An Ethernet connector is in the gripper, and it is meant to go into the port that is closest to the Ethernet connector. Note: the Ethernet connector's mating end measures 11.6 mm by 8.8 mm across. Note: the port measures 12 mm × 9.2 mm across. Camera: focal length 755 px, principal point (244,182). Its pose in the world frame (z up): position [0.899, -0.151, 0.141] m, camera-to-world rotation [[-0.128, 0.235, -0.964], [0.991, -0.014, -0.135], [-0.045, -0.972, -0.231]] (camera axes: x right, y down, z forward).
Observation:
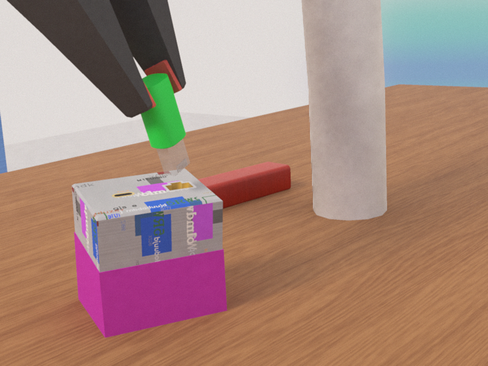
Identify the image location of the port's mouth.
(179,186)

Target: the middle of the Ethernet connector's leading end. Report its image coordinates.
(177,169)

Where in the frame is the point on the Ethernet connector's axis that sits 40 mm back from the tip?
(153,90)

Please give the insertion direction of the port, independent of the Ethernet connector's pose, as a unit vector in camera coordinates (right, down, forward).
[-0.01, 0.94, 0.35]

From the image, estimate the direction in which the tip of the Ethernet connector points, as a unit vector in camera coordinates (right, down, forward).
[0.23, 0.85, 0.47]

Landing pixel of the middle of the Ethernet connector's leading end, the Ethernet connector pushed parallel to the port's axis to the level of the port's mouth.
(178,190)

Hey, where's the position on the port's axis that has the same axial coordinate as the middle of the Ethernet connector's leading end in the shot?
(178,165)

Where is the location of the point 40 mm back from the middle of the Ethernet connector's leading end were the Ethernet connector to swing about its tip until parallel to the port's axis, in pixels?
(176,84)

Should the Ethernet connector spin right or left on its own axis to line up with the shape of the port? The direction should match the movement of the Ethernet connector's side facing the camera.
Left

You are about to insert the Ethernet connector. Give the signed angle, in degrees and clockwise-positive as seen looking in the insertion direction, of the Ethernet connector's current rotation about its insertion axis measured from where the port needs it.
-32°

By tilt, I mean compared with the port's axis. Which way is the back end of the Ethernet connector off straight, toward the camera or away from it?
Toward the camera, by 7°.

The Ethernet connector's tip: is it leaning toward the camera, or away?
away

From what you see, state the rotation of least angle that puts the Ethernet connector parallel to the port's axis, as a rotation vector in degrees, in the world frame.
[-13, -10, 2]

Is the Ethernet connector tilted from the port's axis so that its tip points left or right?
Right

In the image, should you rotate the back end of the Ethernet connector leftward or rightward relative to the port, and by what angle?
Rightward, 15°

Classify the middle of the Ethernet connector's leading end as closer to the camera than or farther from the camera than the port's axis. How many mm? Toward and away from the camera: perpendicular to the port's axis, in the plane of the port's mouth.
Closer, 5 mm

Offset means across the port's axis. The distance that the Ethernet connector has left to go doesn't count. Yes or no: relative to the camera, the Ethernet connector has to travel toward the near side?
No

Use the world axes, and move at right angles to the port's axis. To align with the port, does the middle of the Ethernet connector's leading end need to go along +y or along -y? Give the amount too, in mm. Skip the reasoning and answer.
0 mm

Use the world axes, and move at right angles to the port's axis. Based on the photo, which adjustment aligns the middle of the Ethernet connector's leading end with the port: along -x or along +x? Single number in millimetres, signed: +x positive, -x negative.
-5

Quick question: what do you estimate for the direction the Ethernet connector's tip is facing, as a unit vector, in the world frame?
[-0.28, 0.15, -0.95]

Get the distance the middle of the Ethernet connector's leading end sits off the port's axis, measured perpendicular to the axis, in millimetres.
5 mm
